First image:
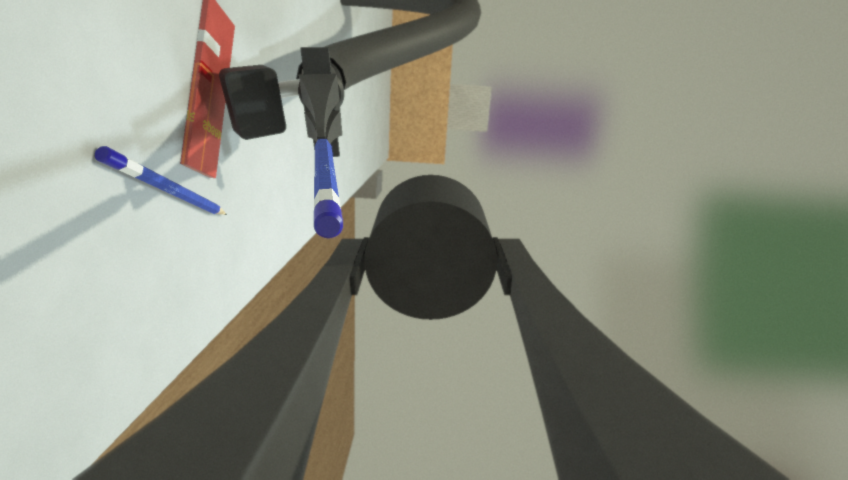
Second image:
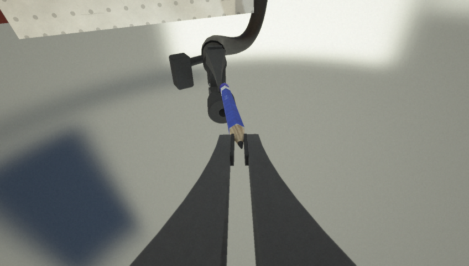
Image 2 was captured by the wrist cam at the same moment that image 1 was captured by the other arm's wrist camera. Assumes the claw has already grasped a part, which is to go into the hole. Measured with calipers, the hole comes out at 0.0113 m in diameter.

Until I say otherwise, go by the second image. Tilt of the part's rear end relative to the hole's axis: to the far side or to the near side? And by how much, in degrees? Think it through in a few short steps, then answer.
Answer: If it were straight, the part would be seen about 26° from end-on
It's seen about 11° from end-on
Its rear end leans 26 - 11 = 15° to the near side, so its leading end points to the far side
Answer: 15° to the near side
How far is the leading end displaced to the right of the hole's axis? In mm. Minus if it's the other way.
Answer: 5.3
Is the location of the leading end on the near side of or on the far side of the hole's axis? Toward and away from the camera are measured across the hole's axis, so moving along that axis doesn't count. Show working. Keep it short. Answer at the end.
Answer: The second image: leading end at [224, 87], hole at [223, 112]
The first image: leading end at [328, 226], hole at [433, 229]
Let g be the gap along the axis, d the offset away from the second image's camera, and s the offset to the right in the second image
s ≈ 5.3 mm
In the second image it looks -25.6 mm out along the axis: 0.53 g + 0.85 d - 0.02 s = -25.6
In the first image it looks -34.2 mm across the axis (right is positive): 0.99 d - 0.13 s = -34.2
Solving: g = 6.2 mm, d = -33.8 mm
Answer: near side
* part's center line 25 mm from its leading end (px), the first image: [326, 201]
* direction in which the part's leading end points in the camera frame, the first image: [0.25, 0.41, -0.88]
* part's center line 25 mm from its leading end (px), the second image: [225, 92]
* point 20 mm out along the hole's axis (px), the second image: [225, 122]
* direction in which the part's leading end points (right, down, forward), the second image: [-0.11, -0.37, 0.92]
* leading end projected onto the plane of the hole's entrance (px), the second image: [223, 84]
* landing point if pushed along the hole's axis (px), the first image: [324, 233]
